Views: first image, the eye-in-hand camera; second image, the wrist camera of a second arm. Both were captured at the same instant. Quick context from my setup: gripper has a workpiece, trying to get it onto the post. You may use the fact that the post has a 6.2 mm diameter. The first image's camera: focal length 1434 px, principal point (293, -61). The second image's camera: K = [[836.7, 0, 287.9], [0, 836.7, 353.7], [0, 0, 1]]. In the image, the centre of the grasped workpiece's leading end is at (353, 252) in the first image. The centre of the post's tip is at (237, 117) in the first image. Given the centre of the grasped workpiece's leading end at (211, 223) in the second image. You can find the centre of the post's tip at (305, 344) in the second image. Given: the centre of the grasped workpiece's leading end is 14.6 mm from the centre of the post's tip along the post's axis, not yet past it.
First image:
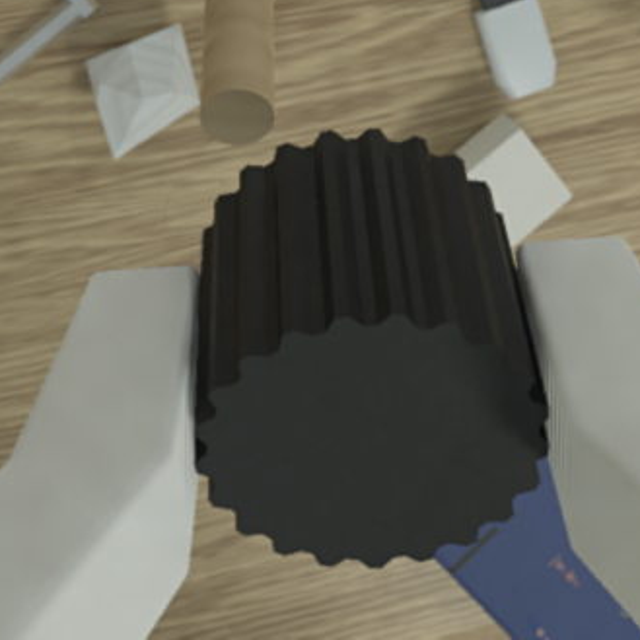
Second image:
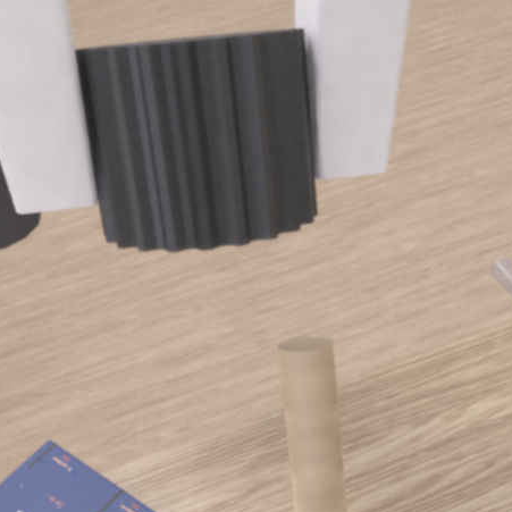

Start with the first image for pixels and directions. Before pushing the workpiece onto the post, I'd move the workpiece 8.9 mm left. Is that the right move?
Not yet. Tilt the workpiece's tail end 7° away from the camera, pivoting on its leading end. Then make that move, and push it straight on.
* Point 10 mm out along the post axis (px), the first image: (235, 206)
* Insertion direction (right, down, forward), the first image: [-0.02, -0.59, 0.81]
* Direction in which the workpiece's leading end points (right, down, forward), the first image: [-0.03, -0.48, 0.88]
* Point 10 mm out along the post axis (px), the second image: (297, 256)
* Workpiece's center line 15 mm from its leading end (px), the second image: (193, 76)
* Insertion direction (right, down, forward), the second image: [0.10, 0.96, 0.26]
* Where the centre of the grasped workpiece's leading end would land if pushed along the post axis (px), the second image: (227, 353)
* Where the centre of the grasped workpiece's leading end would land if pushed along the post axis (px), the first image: (344, 118)
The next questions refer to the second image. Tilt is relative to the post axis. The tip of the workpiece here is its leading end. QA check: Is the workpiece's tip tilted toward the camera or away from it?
The tip is tilted 7° away from the camera.
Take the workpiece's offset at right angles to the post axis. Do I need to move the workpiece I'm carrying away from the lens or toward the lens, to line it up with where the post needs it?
I need to move it away from the lens.
